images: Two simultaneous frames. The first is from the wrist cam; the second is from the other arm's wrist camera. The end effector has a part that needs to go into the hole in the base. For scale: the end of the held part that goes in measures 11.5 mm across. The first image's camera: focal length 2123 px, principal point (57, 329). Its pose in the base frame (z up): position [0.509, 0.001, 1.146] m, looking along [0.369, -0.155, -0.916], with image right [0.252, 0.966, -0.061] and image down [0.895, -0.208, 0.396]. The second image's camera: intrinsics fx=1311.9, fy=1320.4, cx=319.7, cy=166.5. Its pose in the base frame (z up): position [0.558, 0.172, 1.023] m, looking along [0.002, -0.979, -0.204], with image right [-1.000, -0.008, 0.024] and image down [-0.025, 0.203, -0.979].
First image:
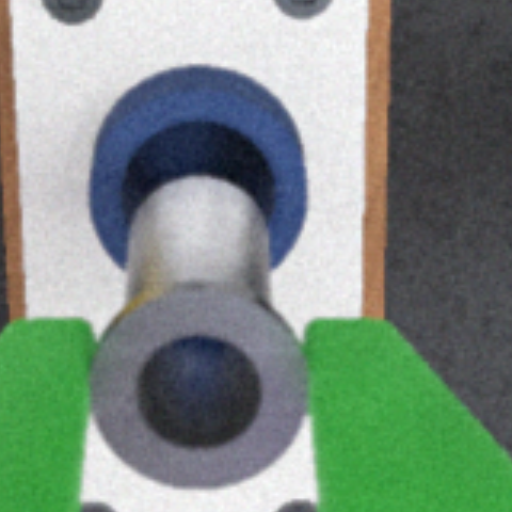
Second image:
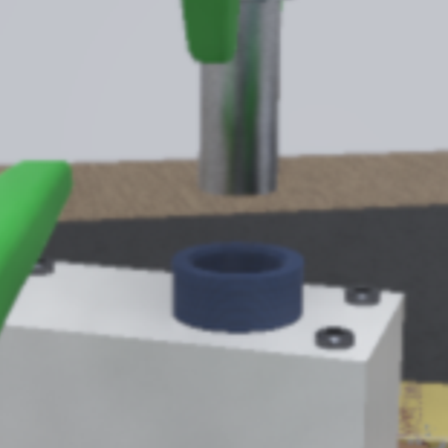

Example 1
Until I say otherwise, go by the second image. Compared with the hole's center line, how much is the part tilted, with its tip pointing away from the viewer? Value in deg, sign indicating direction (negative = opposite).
0
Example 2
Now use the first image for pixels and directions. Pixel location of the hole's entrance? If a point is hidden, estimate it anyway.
(198, 197)
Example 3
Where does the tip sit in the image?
(198, 243)
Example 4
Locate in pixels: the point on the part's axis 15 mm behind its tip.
(198, 313)
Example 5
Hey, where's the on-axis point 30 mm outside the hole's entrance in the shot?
(197, 334)
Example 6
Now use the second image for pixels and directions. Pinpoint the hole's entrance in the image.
(238, 259)
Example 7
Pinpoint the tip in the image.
(238, 187)
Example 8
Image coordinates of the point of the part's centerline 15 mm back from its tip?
(239, 84)
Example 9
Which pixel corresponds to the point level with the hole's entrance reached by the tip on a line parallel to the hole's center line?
(237, 259)
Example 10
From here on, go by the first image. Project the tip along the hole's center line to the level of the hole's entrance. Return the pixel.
(198, 199)
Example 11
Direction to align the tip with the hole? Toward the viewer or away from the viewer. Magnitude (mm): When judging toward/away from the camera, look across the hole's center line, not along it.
0.1 mm toward
